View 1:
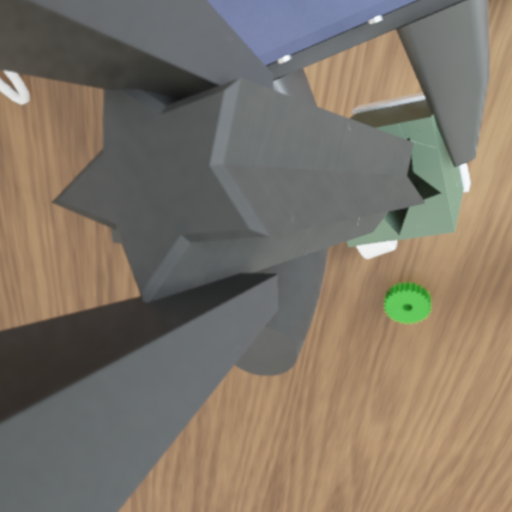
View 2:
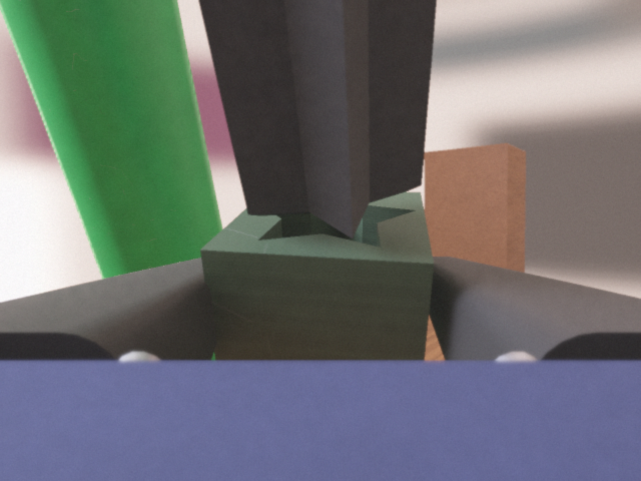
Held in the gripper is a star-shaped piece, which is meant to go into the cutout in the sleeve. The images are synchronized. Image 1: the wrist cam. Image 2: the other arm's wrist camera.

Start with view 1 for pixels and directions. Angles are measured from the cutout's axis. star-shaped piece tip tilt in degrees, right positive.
3
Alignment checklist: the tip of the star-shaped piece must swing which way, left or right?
left
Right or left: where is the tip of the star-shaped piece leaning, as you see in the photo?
right
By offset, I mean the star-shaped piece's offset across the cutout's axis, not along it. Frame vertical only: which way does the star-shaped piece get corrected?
Toward the bottom
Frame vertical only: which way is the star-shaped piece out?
Toward the top
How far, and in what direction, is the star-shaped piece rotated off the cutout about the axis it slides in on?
16 degrees clockwise
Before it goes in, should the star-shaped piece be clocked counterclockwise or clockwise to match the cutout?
counterclockwise
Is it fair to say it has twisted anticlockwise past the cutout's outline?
No
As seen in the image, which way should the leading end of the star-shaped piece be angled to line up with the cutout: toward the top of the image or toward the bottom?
top
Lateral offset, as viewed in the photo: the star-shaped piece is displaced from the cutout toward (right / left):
Left
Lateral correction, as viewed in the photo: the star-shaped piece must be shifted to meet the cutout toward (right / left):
Right
